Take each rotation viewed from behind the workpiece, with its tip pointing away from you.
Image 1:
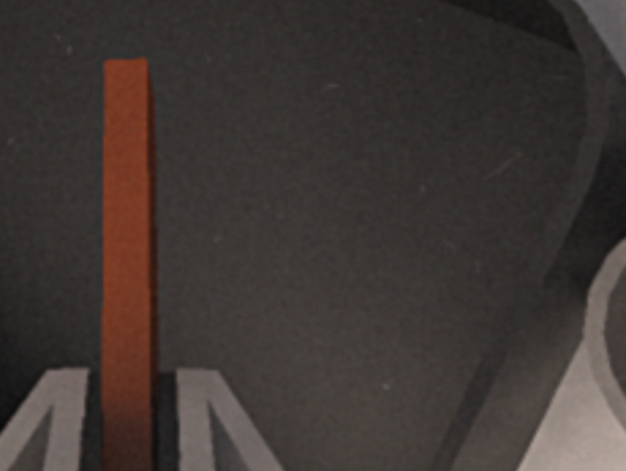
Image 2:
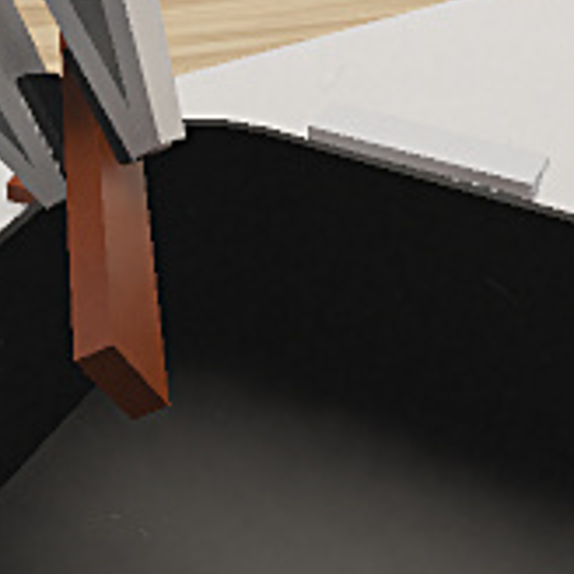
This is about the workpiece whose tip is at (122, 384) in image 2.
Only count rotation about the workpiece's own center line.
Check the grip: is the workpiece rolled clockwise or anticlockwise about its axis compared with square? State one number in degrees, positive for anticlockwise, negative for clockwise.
5
